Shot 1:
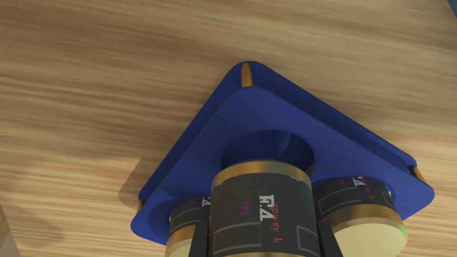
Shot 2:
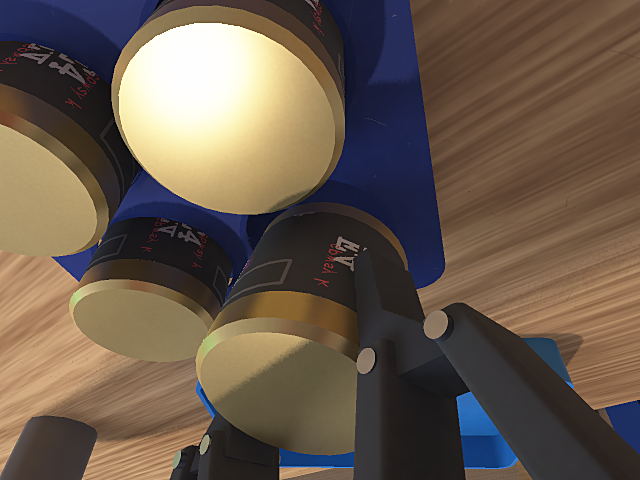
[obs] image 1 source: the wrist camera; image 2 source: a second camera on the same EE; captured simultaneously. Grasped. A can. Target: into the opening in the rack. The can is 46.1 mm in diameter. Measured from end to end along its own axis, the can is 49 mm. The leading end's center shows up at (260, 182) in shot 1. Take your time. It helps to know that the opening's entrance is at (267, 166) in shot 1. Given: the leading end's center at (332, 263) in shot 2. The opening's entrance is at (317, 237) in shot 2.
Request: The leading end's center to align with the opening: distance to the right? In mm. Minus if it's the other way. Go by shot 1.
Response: 4.2

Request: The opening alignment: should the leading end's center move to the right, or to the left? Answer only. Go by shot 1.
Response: right

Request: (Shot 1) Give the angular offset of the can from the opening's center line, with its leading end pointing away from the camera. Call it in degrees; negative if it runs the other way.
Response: -14

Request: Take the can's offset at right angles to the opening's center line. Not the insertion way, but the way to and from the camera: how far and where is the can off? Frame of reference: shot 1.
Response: 3.2 mm too close to the camera
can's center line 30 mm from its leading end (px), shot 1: (262, 246)
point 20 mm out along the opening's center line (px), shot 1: (271, 197)
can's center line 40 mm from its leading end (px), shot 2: (301, 368)
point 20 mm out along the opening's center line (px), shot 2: (315, 285)
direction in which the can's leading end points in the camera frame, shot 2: [0.21, -0.56, 0.80]
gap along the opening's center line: 13.0 mm
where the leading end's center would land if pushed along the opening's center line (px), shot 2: (332, 234)
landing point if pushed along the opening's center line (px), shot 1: (258, 163)
